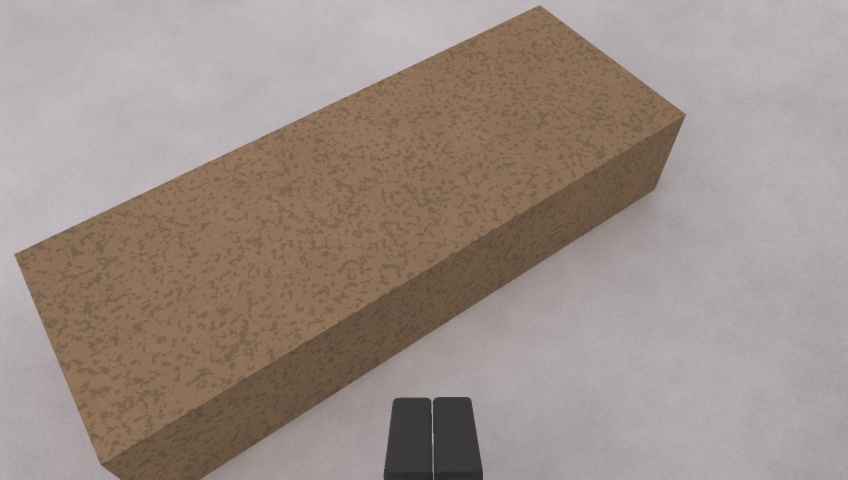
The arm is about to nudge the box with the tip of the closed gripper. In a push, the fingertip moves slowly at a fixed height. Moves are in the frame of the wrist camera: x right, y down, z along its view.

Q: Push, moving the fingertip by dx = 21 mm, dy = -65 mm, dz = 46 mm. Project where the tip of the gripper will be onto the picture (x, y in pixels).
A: (517, 137)

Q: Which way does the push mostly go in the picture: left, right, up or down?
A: up

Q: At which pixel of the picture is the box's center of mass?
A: (377, 217)

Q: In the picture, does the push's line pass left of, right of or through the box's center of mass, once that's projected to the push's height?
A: Right of it

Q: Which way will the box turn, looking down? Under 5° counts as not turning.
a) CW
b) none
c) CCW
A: c
